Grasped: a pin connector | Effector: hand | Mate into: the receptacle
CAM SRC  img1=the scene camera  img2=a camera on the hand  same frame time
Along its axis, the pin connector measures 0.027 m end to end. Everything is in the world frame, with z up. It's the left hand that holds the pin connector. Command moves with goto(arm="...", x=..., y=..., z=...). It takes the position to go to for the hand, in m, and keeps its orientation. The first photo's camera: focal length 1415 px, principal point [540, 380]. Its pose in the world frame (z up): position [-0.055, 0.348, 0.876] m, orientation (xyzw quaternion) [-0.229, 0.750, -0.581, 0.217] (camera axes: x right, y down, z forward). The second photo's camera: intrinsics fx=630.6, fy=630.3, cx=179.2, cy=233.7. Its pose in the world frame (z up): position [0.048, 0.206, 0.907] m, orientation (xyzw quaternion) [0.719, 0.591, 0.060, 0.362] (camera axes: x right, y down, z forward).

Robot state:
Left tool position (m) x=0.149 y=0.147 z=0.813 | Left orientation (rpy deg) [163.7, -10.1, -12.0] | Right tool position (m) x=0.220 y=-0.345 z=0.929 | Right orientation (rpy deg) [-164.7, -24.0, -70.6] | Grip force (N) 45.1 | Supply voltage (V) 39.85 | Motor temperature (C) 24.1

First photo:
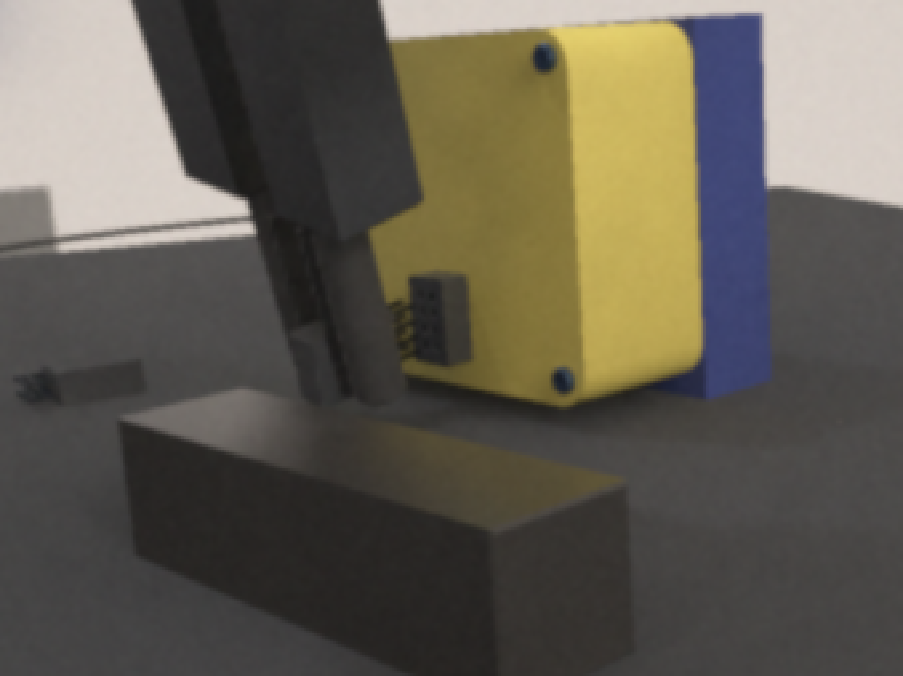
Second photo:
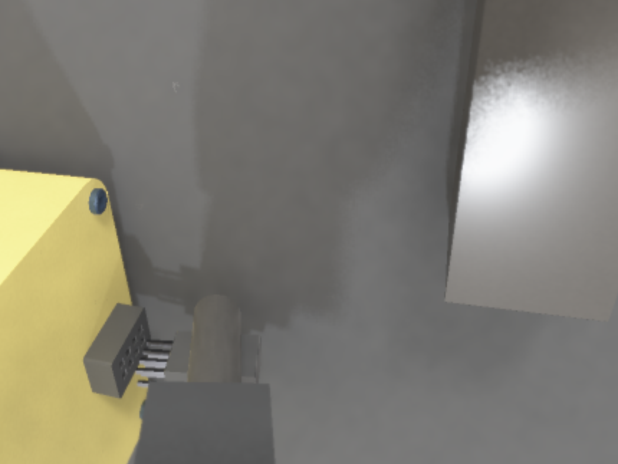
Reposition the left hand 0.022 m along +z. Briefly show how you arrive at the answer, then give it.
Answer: Now at x=0.149 y=0.147 z=0.813
Move by x=0.000 y=0.000 z=0.022
x: 0.149 + 0.000 = 0.149
y: 0.147 + 0.000 = 0.147
z: 0.813 + 0.022 = 0.835
So: goto(arm="left", x=0.149, y=0.147, z=0.835)
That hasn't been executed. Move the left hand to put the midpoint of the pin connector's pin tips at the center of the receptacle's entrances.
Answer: goto(arm="left", x=0.144, y=0.147, z=0.814)
